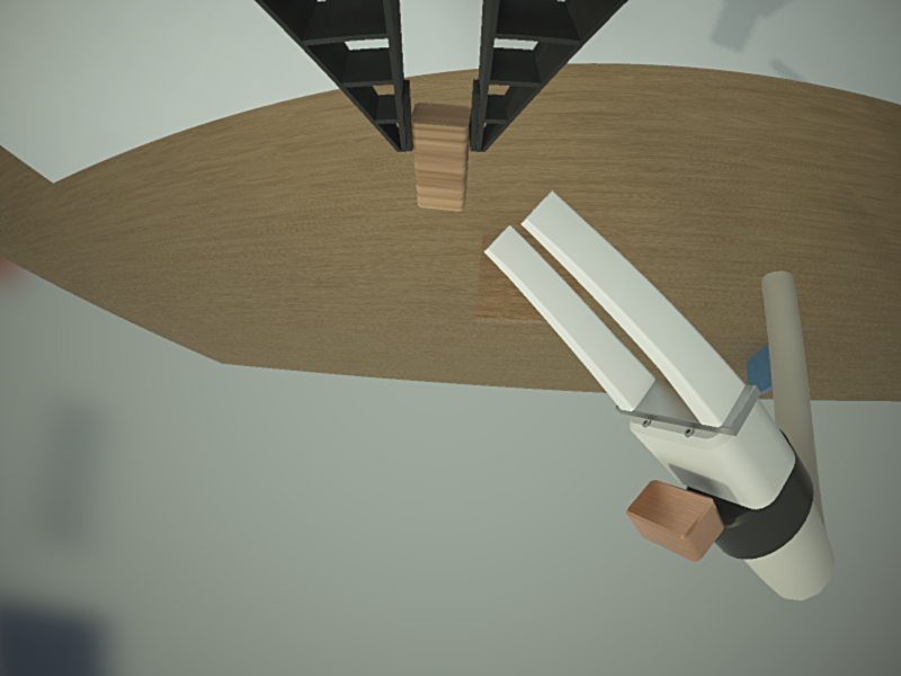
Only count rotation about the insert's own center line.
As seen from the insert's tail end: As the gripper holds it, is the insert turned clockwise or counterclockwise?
Clockwise

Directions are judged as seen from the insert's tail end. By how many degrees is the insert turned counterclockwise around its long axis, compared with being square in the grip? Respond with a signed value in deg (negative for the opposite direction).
-7.9
